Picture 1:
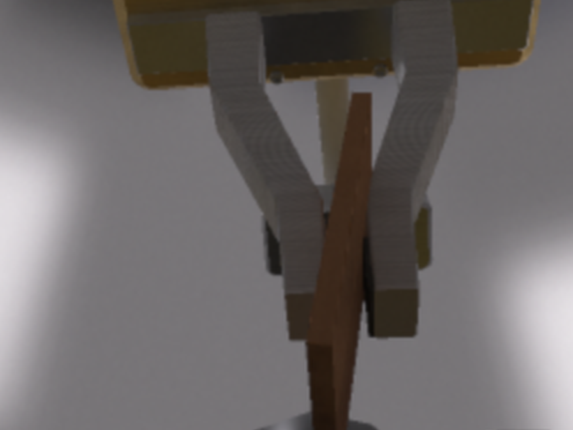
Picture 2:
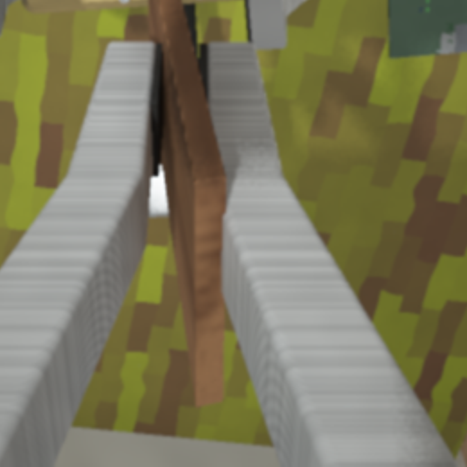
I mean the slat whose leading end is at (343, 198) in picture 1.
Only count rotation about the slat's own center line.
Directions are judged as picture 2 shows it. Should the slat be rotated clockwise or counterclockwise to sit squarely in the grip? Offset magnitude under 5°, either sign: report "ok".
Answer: Clockwise

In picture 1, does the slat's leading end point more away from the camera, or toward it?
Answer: Toward
